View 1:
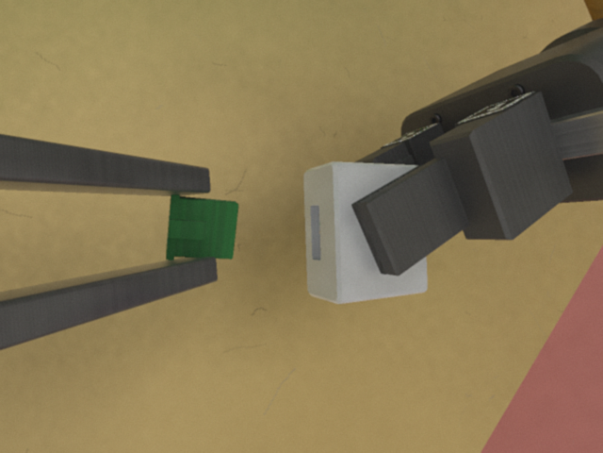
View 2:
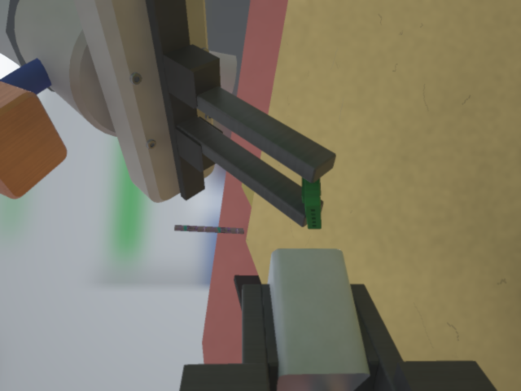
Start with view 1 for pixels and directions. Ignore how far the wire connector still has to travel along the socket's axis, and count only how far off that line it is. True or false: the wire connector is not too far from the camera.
False

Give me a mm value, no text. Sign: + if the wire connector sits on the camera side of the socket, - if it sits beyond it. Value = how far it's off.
-5.1

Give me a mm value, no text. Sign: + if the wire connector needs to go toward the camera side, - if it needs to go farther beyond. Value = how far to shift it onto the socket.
5.1

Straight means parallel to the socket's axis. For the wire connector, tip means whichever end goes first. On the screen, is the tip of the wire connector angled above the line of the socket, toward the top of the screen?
No

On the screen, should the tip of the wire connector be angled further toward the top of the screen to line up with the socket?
Yes

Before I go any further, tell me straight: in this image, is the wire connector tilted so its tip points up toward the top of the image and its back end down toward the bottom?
No

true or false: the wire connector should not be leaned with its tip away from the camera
false

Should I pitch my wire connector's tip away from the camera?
Yes.

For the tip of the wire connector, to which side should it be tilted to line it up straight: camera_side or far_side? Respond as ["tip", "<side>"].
["tip", "far_side"]

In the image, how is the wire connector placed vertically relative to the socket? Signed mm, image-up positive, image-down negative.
+1.6 mm

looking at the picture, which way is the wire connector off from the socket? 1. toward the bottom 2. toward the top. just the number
2

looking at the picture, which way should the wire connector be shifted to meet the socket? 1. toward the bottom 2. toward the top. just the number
1
